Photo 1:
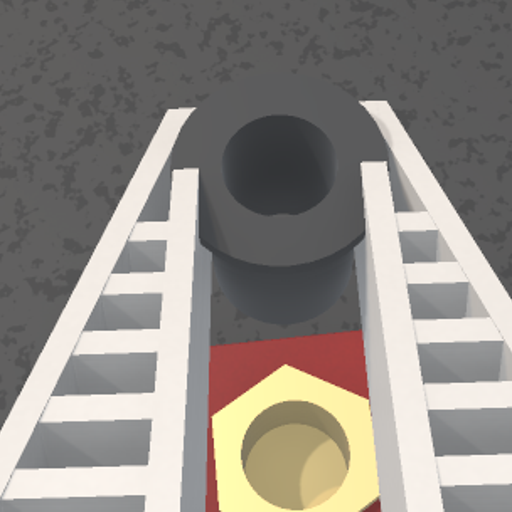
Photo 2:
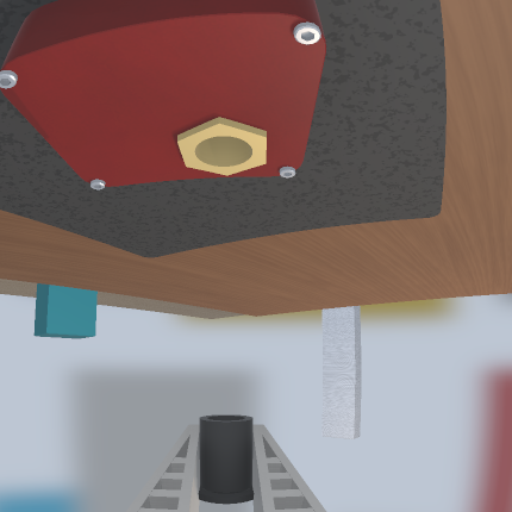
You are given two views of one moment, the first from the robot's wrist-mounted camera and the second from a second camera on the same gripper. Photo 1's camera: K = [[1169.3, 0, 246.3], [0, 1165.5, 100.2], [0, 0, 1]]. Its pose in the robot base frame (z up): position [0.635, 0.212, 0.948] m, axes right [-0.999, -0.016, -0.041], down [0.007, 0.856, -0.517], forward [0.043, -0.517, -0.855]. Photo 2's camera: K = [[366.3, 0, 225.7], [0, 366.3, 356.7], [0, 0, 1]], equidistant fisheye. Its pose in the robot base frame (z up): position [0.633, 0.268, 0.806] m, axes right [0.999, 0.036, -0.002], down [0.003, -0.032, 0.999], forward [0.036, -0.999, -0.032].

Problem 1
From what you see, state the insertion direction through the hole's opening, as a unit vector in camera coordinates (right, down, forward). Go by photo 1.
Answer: [0.04, 0.52, 0.85]

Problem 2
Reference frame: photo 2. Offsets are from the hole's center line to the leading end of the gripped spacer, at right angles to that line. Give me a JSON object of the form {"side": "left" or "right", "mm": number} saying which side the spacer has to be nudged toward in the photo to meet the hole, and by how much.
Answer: {"side": "left", "mm": 1.0}

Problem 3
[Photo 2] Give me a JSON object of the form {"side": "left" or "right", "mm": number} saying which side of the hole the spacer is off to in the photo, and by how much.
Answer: {"side": "right", "mm": 1.0}

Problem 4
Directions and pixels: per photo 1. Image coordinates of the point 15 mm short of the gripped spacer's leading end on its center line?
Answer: [280, 202]

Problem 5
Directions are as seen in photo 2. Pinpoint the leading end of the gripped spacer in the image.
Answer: [226, 418]

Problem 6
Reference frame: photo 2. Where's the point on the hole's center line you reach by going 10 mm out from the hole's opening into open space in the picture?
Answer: [223, 176]

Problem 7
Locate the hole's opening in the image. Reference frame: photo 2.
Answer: [223, 152]

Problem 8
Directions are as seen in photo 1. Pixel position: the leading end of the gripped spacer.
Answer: [283, 258]

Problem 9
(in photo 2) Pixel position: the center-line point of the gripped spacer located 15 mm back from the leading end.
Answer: [226, 465]

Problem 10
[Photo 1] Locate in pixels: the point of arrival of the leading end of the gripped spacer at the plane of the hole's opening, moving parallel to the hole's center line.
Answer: [290, 454]

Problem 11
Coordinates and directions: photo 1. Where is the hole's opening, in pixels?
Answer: [295, 453]

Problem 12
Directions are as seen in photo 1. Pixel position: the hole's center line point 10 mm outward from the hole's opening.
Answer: [295, 439]

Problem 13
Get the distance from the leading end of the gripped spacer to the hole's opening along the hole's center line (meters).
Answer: 0.0892 m

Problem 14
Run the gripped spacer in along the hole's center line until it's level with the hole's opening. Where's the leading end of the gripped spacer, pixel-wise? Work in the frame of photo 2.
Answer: [226, 152]
